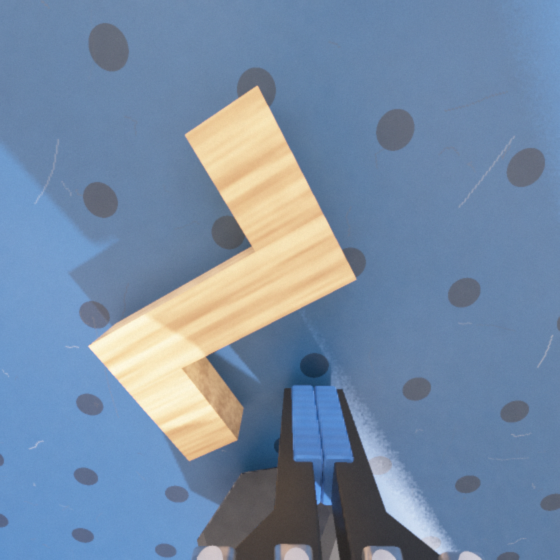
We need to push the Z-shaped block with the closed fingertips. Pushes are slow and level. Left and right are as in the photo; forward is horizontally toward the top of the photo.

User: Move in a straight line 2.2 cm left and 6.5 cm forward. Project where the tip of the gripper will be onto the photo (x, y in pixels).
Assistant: (240, 213)

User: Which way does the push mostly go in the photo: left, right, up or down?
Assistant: up

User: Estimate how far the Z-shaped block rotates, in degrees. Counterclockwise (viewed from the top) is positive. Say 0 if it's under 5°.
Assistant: 27
